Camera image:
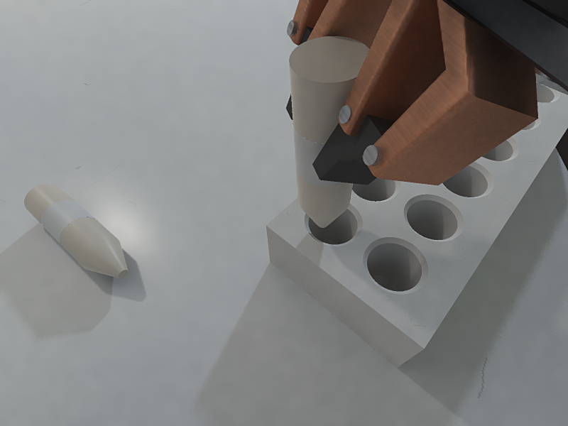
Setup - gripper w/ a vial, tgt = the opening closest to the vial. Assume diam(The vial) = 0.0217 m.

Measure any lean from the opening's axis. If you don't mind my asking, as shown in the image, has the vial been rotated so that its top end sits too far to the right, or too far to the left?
Its top end sits 3° too far to the left.
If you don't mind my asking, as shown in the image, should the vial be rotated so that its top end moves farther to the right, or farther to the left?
Its top end should move 3° farther to the right.
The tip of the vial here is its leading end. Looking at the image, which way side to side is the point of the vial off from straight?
Right
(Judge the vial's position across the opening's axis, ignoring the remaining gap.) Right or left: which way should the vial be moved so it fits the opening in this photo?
right
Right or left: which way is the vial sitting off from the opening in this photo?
left
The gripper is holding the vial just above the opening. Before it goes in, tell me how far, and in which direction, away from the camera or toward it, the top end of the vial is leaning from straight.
2 degrees, toward the camera
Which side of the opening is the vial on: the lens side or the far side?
the lens side
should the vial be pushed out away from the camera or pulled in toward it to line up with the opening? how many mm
pushed out away from the camera, 2.3 mm
